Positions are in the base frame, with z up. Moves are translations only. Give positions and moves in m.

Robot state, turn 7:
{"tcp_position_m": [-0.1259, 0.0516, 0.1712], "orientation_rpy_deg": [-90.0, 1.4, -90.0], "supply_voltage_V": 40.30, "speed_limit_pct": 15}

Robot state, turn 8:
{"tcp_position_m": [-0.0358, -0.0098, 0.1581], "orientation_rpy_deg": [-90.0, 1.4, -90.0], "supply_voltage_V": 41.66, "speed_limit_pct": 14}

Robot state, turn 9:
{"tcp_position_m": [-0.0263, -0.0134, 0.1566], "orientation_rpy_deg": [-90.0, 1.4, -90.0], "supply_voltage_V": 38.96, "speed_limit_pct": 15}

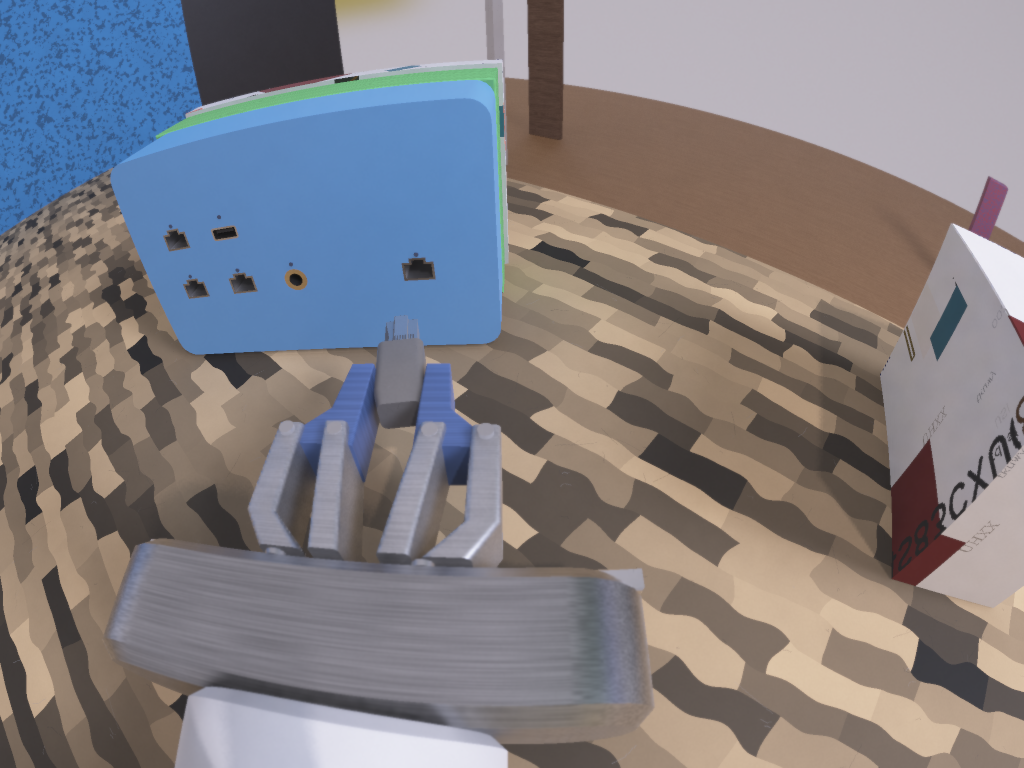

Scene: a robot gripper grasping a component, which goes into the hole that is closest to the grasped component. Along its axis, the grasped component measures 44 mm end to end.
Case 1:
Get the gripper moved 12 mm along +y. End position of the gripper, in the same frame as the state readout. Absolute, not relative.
[-0.0263, -0.0014, 0.1566]

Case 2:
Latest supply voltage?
38.96 V

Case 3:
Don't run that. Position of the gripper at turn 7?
[-0.1259, 0.0516, 0.1712]
